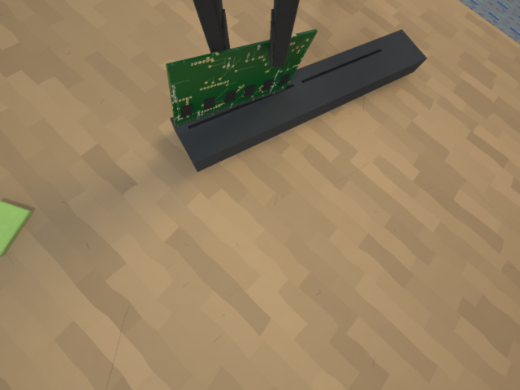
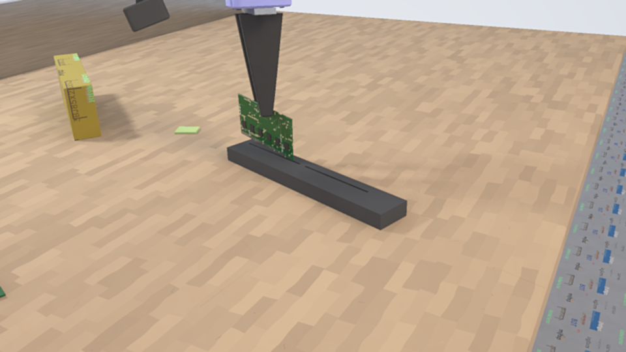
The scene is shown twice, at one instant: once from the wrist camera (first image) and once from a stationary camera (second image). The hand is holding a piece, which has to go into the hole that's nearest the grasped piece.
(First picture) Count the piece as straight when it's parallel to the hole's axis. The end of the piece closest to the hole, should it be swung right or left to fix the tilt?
It should be swung right.
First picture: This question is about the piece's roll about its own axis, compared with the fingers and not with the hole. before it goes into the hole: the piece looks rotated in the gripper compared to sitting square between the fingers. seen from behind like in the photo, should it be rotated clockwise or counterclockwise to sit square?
clockwise
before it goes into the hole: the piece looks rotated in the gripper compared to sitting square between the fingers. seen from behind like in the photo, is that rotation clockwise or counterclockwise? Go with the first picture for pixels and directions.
counterclockwise
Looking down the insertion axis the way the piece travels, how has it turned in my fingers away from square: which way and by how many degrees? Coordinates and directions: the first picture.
Counterclockwise, 30 degrees
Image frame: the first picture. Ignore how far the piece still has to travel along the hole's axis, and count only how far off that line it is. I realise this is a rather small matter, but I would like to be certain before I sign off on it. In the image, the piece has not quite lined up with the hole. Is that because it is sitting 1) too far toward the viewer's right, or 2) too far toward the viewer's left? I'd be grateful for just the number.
2
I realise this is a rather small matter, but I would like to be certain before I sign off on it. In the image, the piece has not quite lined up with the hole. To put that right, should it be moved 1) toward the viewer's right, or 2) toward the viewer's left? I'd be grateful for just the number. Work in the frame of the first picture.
1
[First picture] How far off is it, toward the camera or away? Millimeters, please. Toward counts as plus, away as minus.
+6.3 mm
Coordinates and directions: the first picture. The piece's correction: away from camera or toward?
Away from the camera.
